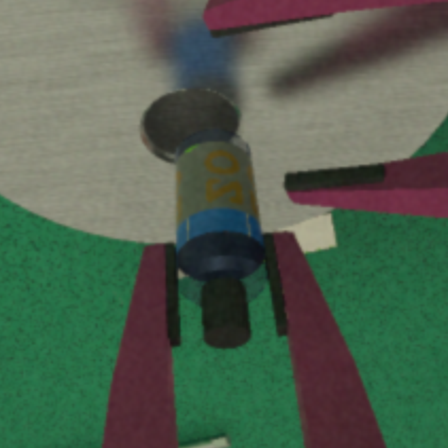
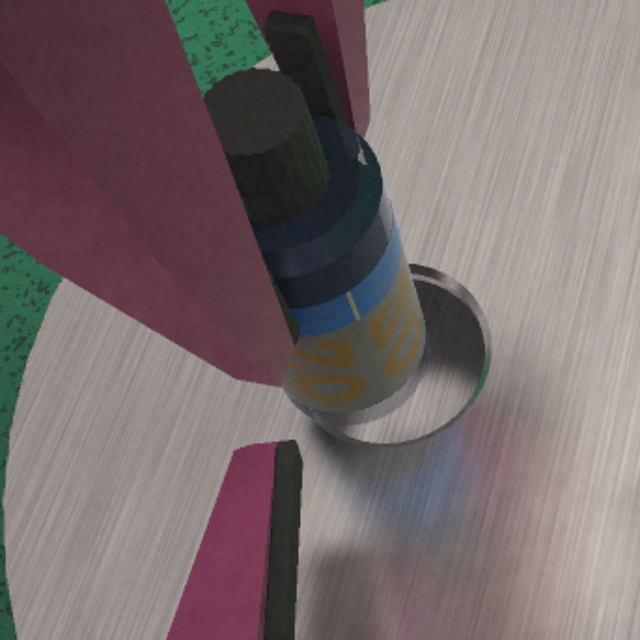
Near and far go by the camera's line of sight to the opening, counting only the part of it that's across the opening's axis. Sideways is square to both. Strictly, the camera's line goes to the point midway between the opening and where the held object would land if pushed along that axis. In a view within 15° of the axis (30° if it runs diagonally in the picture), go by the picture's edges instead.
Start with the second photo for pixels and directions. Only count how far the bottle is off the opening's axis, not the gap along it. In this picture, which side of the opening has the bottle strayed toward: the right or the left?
It has strayed toward the left.

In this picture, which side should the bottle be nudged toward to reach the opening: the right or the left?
It should be nudged toward the right.

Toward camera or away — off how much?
3 mm toward the camera.

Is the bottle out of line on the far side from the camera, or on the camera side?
On the camera side, 3 mm.
